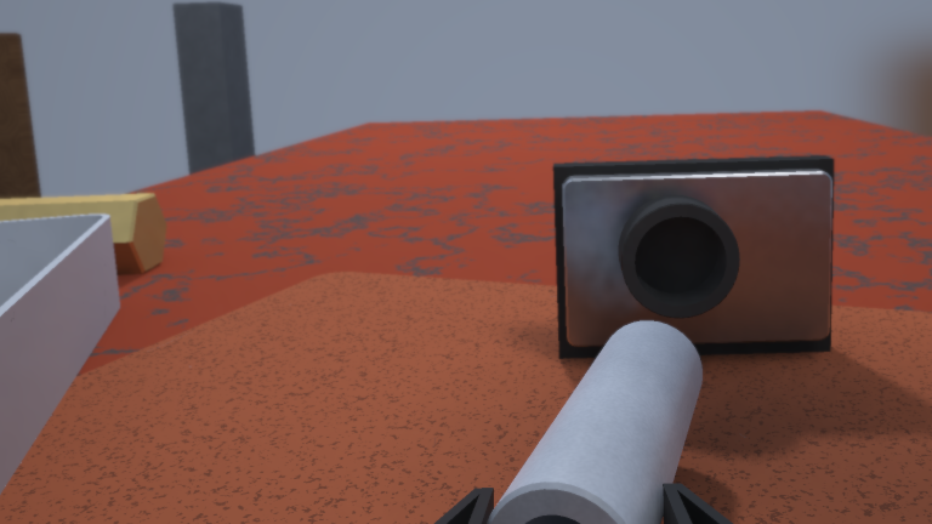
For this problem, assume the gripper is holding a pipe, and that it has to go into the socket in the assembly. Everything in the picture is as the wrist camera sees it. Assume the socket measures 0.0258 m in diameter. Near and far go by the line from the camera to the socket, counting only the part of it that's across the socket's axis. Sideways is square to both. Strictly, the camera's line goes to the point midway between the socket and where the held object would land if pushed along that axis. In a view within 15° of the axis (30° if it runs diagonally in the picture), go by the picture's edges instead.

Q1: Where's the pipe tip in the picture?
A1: (650, 370)
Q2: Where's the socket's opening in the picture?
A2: (680, 261)
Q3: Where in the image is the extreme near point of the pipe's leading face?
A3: (633, 322)
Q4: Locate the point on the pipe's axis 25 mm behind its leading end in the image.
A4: (630, 413)
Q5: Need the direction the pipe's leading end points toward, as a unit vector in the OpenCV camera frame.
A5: [0.28, -0.14, 0.95]
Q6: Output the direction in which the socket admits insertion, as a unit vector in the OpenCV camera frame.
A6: [0.01, -0.15, 0.99]
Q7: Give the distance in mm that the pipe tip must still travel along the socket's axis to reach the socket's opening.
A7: 40.1 mm
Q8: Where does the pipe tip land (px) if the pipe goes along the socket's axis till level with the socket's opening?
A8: (636, 317)
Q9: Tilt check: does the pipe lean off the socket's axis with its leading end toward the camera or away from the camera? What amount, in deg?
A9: 6 degrees away
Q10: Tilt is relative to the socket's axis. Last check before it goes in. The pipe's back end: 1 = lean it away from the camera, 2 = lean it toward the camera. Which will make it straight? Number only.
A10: 1
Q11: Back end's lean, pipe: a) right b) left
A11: b
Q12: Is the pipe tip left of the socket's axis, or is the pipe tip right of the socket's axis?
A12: Left
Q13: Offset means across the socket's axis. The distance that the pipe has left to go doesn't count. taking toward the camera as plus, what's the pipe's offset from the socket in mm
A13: -10.5 mm
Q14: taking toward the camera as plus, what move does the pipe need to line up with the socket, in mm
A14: +10.5 mm
